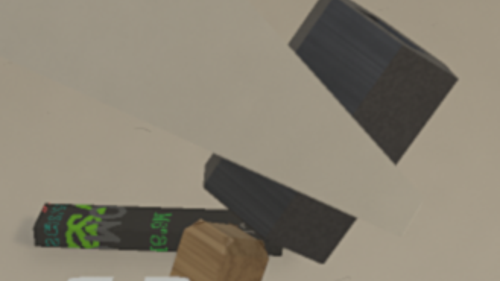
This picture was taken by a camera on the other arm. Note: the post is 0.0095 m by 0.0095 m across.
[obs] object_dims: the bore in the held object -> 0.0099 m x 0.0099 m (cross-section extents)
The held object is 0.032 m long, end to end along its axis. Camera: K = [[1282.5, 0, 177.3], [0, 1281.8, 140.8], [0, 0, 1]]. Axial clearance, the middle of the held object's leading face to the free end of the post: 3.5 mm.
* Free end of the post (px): (231, 231)
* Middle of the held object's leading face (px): (261, 214)
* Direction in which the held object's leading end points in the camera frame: [-0.55, 0.81, 0.22]
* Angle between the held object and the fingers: 83°
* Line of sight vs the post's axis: 77°
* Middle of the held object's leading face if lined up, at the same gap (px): (239, 208)
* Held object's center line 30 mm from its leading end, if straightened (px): (330, 15)
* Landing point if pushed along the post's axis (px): (253, 237)
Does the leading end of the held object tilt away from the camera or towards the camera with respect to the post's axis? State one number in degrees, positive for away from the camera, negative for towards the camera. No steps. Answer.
2
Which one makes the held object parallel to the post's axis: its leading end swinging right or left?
Right
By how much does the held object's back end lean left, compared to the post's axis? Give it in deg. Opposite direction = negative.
-16
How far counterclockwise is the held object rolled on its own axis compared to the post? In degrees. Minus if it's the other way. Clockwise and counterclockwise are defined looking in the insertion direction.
21
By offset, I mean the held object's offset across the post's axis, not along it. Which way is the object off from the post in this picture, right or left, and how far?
Right, 3 mm
